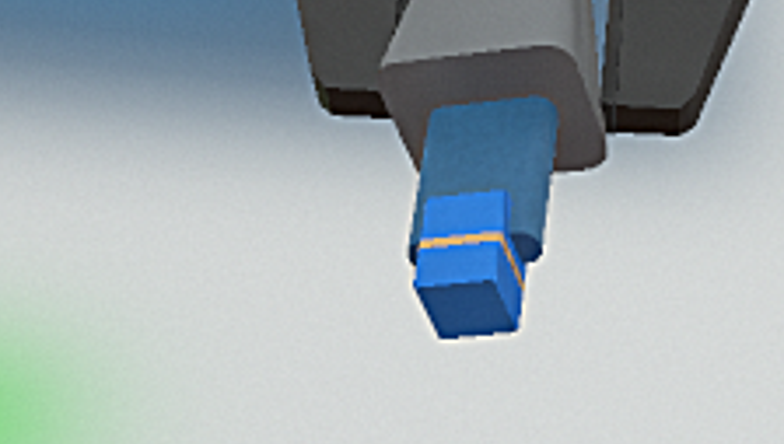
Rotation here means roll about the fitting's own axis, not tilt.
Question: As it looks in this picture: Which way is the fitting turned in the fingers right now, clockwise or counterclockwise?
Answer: Counterclockwise
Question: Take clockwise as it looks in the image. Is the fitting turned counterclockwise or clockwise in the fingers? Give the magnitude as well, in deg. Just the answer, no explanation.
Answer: Counterclockwise, 14 deg
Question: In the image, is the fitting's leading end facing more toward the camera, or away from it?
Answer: Toward
